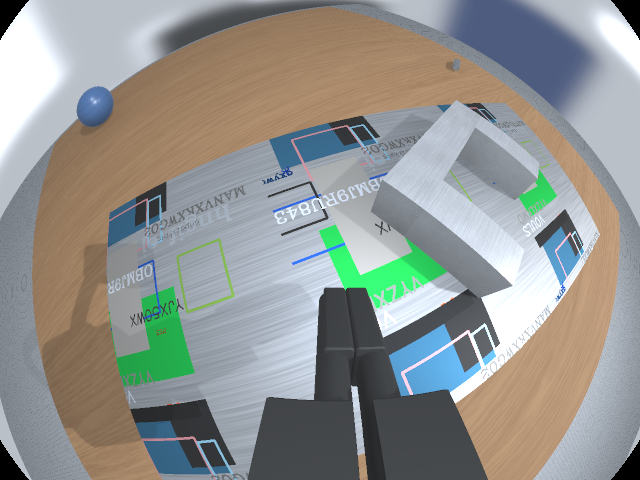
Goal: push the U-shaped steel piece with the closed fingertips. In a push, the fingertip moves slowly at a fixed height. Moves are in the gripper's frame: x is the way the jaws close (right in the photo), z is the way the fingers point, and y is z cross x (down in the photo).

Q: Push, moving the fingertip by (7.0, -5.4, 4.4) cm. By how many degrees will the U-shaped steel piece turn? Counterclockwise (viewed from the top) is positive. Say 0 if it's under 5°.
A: 0

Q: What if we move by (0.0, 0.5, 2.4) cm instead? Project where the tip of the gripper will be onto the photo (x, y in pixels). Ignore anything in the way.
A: (340, 289)

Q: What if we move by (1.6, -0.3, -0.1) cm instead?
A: (379, 299)

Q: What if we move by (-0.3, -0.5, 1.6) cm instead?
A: (337, 280)
